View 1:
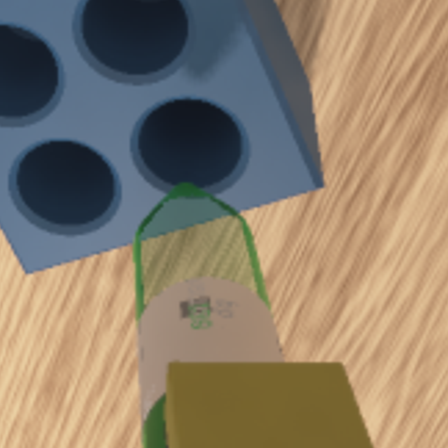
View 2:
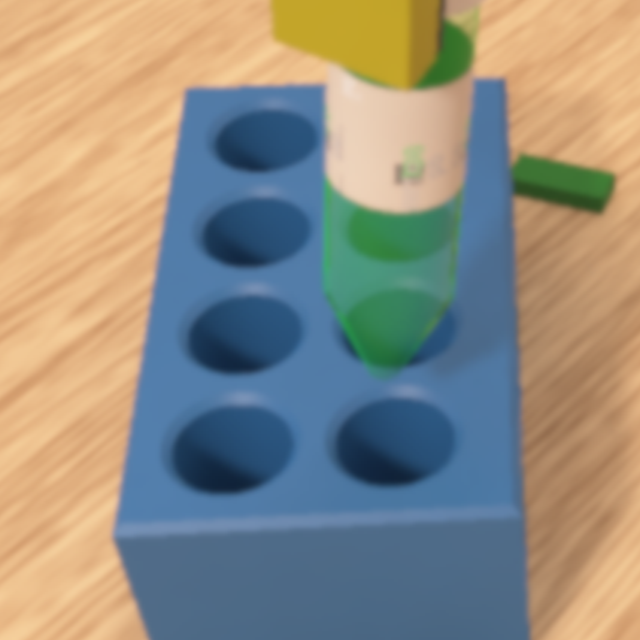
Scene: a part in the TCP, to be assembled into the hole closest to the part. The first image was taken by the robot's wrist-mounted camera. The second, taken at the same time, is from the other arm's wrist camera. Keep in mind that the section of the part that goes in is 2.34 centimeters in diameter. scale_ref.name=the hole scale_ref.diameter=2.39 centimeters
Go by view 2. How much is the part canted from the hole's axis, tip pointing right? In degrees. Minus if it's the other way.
-8
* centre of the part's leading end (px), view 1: [185, 194]
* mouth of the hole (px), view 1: [189, 148]
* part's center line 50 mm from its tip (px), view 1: [207, 344]
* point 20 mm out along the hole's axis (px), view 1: [185, 198]
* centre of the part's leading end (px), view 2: [384, 369]
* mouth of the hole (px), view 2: [394, 435]
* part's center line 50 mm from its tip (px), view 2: [396, 158]
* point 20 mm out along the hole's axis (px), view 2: [384, 365]
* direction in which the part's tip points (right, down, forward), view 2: [-0.15, 0.68, 0.72]
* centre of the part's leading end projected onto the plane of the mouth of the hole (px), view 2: [393, 435]
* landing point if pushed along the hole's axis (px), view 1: [188, 148]

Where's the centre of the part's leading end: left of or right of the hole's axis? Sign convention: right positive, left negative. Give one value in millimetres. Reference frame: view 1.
-0.2
